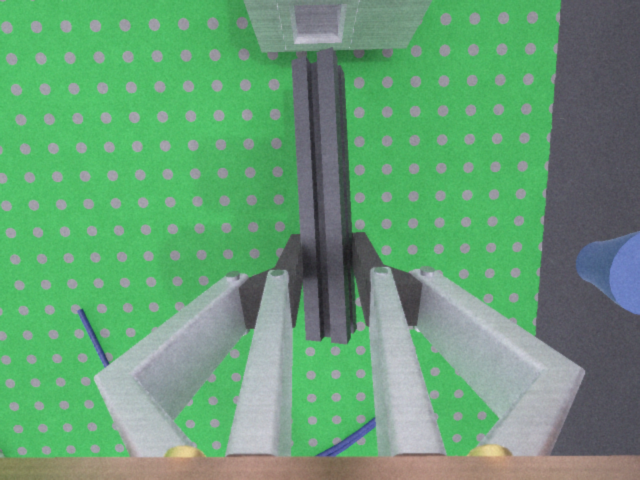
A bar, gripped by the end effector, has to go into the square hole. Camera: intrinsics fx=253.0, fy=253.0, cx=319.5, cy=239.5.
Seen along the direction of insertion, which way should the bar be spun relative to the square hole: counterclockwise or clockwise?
It should be spun clockwise.
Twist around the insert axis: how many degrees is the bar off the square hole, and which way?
21°, counterclockwise
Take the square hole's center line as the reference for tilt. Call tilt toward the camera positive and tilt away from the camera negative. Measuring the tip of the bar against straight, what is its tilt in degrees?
-6°
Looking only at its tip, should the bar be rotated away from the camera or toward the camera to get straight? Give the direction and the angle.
Toward the camera, 6°
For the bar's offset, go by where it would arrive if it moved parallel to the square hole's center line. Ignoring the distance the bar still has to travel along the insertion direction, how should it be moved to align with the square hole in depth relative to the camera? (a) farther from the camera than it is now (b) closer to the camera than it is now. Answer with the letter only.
b
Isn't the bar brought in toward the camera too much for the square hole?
No
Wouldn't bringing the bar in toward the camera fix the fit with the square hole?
Yes
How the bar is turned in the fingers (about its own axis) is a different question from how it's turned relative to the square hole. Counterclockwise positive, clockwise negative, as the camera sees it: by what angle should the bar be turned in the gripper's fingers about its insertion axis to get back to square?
-19°
